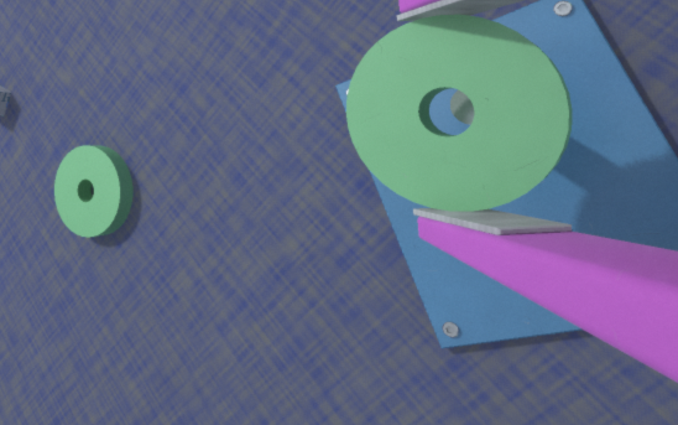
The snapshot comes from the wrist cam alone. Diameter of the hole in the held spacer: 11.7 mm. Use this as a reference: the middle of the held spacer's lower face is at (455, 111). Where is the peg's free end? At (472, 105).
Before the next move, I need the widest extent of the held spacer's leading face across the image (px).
213

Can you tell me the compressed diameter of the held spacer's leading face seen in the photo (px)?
185

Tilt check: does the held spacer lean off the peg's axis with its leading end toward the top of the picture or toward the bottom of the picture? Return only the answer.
up

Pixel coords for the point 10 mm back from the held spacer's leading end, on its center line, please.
(446, 111)

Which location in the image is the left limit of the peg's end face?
(450, 106)

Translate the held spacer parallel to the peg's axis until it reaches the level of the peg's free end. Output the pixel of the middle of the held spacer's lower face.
(473, 116)

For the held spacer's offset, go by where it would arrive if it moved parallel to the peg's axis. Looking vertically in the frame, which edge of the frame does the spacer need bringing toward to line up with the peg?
The top edge

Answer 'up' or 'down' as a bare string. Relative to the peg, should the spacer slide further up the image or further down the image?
up

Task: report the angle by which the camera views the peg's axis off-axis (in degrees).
11

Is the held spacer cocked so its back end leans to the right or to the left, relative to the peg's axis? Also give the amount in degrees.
0°

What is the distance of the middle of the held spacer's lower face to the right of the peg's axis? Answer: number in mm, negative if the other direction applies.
0.0

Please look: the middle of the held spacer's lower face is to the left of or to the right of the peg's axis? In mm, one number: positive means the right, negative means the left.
0.0
